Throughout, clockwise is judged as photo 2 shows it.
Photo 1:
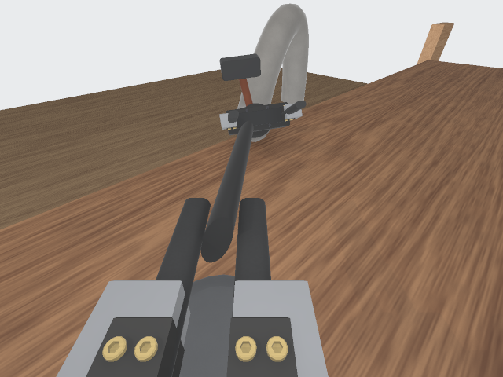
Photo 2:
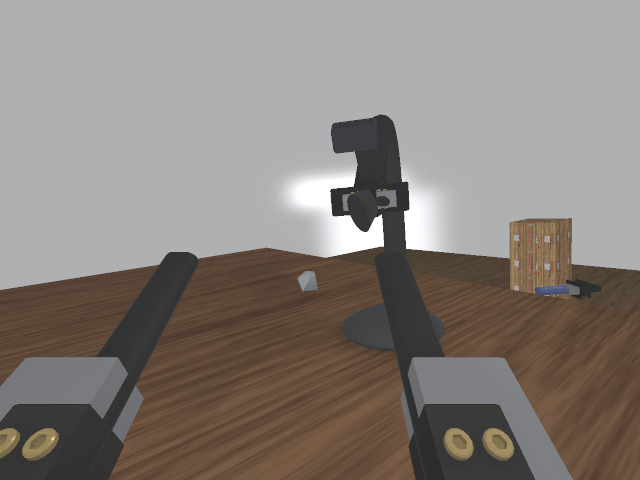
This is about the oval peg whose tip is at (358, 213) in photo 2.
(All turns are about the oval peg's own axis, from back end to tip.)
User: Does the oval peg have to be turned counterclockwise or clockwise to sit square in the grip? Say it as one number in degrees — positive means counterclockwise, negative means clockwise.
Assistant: -20
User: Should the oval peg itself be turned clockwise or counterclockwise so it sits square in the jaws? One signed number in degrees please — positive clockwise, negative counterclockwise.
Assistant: 20
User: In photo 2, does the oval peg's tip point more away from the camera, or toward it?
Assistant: Toward
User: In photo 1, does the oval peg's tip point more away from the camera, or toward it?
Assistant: Away
